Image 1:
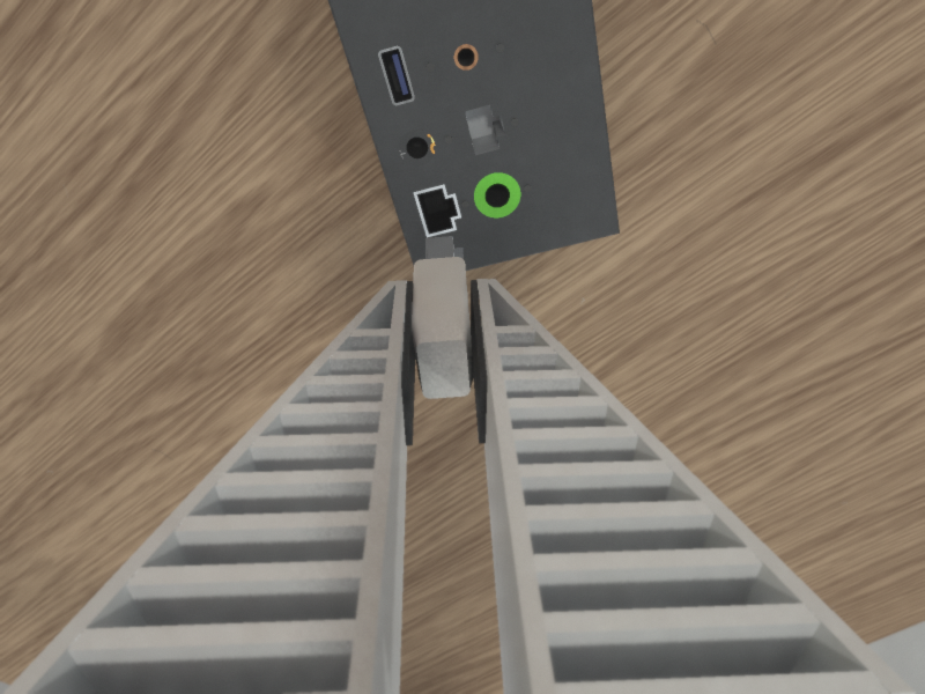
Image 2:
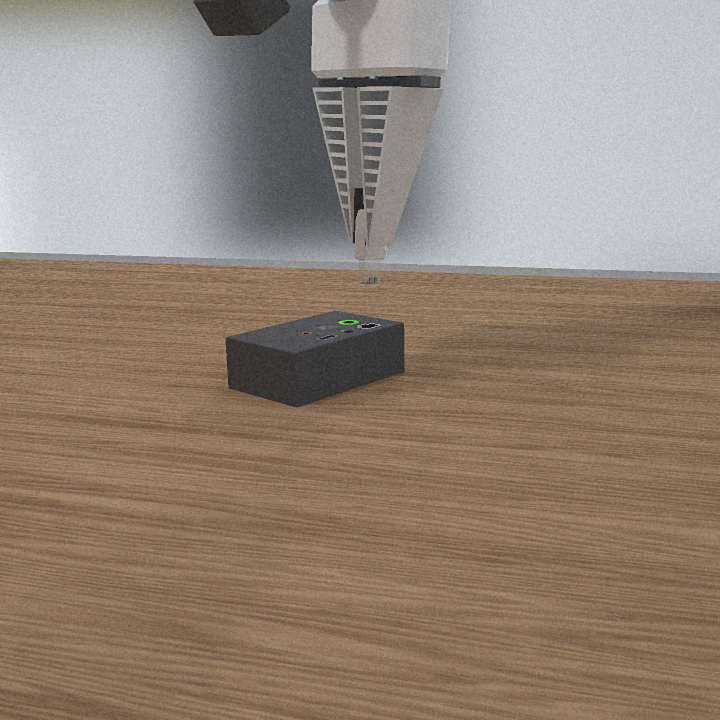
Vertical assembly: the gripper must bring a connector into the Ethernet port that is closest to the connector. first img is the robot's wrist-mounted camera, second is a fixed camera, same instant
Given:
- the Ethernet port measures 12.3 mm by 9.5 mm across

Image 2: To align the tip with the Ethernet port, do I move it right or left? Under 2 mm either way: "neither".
neither
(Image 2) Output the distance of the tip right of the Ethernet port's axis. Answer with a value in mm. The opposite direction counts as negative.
0.5
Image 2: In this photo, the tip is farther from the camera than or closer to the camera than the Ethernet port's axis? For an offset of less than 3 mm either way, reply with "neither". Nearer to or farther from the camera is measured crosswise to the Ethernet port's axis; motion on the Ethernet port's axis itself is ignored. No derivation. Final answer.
neither
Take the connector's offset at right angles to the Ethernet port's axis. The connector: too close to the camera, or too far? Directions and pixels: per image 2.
Too far
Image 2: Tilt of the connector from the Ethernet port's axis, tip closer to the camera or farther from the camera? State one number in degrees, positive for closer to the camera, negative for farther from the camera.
1
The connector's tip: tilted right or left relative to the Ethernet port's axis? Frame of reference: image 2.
Left
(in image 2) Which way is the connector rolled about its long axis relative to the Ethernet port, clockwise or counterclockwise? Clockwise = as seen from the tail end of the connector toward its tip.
Clockwise
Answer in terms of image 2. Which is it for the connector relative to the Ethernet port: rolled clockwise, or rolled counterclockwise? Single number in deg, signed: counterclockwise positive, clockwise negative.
-10
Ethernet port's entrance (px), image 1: (435, 211)
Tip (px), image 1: (441, 257)
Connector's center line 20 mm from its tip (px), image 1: (442, 301)
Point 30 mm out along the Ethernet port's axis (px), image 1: (437, 258)
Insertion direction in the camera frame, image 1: [-0.05, -0.55, 0.83]
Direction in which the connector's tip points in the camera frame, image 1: [-0.04, -0.60, 0.80]
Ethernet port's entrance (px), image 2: (369, 326)
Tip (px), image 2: (369, 282)
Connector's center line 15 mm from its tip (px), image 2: (369, 258)
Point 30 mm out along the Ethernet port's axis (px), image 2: (368, 278)
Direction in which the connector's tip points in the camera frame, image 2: [-0.03, 0.97, 0.24]
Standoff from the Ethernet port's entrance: 27.0 mm
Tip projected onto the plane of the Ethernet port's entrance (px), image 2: (370, 325)
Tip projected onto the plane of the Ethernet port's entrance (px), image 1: (438, 215)
